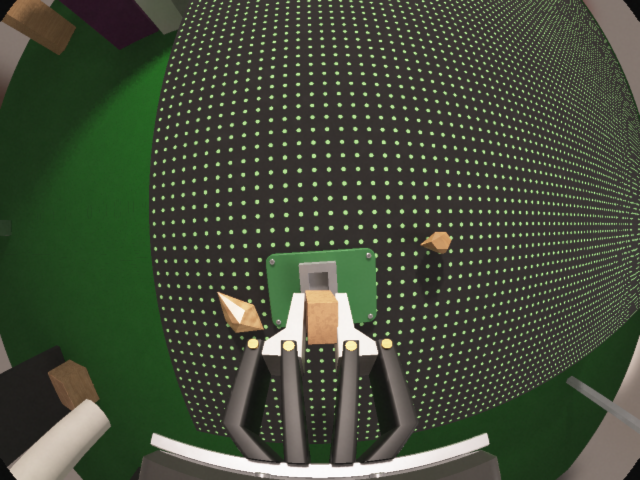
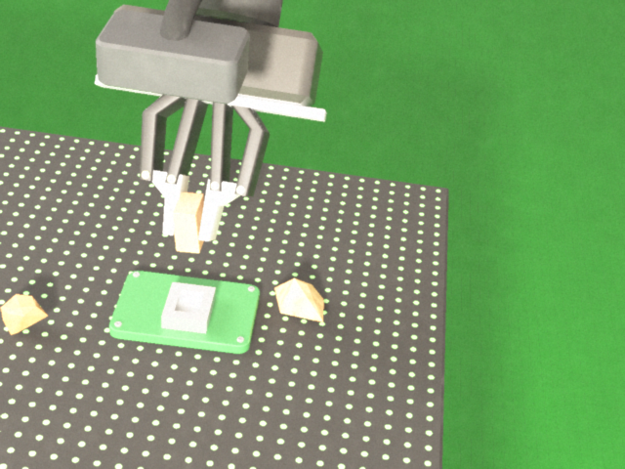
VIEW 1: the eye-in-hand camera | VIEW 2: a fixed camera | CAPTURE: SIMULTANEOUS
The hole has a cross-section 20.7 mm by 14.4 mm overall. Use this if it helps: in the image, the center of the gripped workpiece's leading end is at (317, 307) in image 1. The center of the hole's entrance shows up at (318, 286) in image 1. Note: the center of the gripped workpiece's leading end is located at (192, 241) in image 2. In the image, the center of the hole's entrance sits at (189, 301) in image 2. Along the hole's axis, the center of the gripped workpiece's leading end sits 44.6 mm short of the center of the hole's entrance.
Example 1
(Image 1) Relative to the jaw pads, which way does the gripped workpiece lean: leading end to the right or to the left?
Left

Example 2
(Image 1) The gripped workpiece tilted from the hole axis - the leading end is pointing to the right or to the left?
Left

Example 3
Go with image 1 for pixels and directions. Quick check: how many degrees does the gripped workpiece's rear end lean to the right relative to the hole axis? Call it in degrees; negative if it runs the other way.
5

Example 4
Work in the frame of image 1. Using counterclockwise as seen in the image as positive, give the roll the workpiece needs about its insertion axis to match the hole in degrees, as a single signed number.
4

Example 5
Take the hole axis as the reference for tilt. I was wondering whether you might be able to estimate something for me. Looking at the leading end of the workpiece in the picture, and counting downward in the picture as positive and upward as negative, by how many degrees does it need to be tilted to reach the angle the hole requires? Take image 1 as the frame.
-5°

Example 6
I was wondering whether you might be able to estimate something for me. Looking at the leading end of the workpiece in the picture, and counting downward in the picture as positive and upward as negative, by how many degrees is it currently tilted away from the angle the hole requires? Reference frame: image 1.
+5°
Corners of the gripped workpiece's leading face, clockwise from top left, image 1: (305, 290), (329, 290), (329, 324), (305, 324)
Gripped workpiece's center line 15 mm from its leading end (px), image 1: (320, 315)
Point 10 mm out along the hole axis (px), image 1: (318, 289)
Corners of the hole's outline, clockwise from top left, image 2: (180, 289), (203, 292), (197, 313), (174, 310)
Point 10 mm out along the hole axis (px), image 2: (189, 288)
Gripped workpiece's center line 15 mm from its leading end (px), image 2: (189, 221)
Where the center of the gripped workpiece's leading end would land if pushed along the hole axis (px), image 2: (190, 300)
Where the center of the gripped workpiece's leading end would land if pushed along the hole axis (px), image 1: (318, 287)

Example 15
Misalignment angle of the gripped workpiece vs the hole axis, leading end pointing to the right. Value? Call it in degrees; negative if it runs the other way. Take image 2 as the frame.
6
